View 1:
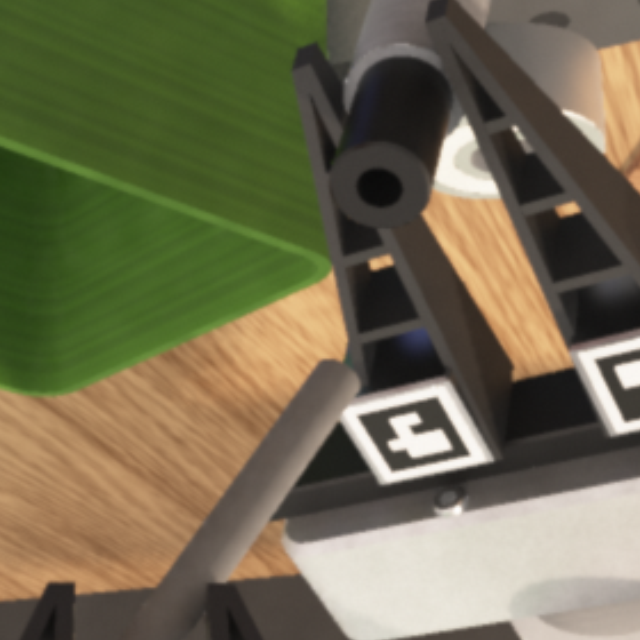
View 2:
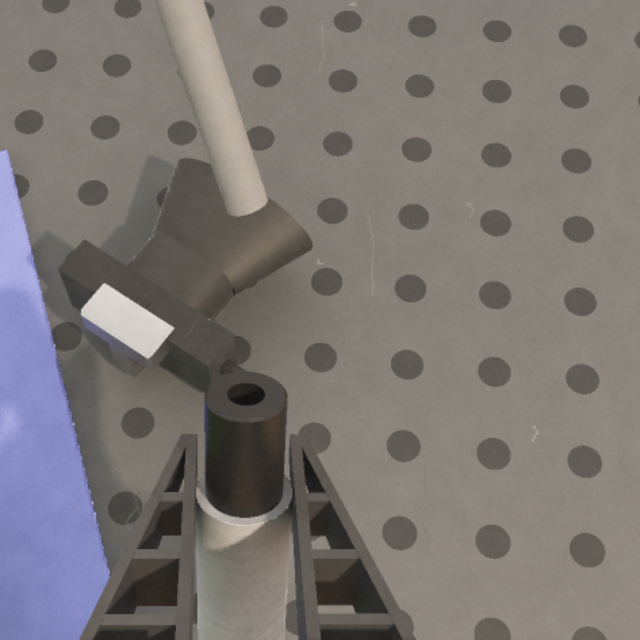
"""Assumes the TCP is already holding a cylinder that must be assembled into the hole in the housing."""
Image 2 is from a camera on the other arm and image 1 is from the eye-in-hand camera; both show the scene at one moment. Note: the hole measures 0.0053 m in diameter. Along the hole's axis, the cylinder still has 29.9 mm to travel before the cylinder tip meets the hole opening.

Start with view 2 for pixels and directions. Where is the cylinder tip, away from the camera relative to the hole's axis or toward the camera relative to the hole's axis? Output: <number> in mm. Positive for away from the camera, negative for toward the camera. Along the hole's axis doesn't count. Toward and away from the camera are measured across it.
-2
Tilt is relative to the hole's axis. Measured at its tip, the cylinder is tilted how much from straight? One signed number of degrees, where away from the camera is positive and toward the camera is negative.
-2°
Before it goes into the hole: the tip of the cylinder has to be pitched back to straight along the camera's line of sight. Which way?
Away from the lens
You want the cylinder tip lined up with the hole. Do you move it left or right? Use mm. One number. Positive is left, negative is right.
0
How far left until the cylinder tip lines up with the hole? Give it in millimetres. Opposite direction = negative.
0
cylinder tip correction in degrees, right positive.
-18
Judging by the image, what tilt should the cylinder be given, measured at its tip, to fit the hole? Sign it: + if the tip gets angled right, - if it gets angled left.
-18°
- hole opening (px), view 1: [379, 188]
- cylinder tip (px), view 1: [337, 377]
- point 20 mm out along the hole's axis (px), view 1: [348, 299]
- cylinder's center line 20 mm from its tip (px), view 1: [241, 514]
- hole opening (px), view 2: [246, 394]
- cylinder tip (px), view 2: [247, 205]
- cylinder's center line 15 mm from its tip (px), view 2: [207, 86]
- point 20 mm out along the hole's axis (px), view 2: [248, 268]
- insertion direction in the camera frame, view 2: [-0.02, 0.80, 0.60]
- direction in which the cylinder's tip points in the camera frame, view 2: [0.30, 0.78, 0.54]
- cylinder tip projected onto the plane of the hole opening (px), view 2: [243, 404]
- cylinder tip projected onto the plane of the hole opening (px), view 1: [384, 204]
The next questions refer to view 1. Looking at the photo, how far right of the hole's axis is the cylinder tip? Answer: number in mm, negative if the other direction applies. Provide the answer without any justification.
1
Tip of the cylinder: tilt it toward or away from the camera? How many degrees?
Away, 9°
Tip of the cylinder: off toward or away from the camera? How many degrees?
Toward, 9°
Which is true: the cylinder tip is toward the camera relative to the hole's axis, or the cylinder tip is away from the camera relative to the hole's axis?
away
